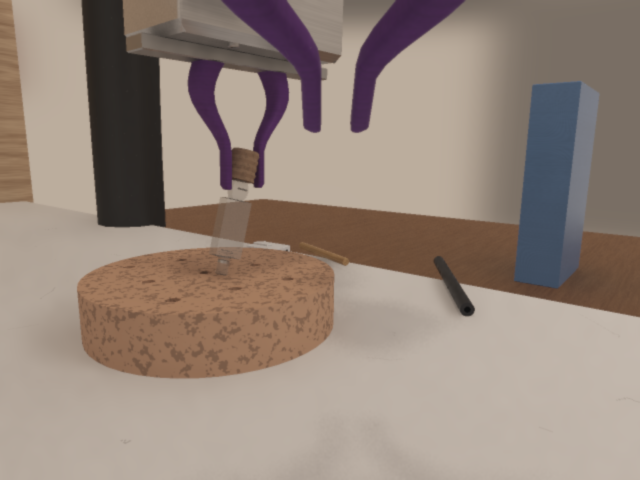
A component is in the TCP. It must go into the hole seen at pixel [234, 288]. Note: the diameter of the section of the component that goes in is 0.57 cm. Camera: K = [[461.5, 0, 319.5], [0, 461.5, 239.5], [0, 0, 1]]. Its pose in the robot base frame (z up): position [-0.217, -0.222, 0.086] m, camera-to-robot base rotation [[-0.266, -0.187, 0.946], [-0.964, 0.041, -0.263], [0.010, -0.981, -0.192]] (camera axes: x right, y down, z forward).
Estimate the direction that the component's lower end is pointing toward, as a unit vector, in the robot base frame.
[-0.14, 0.23, -0.96]
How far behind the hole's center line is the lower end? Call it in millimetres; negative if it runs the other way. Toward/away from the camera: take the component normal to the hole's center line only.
21.1
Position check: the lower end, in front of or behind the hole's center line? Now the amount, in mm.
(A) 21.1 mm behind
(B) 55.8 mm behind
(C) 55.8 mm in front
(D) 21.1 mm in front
A
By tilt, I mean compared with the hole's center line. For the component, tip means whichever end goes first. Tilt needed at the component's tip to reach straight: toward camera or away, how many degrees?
Away, 9°
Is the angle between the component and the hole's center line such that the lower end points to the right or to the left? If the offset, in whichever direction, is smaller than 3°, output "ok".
left
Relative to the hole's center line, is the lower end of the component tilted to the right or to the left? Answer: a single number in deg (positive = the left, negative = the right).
13
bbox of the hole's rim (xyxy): [227, 286, 241, 290]
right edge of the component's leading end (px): (227,275)
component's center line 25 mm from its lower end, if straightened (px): (219,223)
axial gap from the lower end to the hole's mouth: 0.9 mm
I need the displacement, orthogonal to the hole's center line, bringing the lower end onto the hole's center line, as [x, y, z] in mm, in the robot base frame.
[-21.4, -4.5, 0.0]
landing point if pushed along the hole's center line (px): (221,276)
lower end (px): (221,274)
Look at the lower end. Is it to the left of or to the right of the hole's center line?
left
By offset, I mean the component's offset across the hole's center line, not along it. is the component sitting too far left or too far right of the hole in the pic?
too far left
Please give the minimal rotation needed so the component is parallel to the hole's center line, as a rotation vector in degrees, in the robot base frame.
[-13, -8, 0]
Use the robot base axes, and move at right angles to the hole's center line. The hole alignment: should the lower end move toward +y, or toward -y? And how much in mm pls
-y, 4.5 mm
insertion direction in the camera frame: [-0.01, 0.98, 0.19]
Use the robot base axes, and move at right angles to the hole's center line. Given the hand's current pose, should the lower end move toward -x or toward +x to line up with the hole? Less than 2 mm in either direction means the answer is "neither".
-x
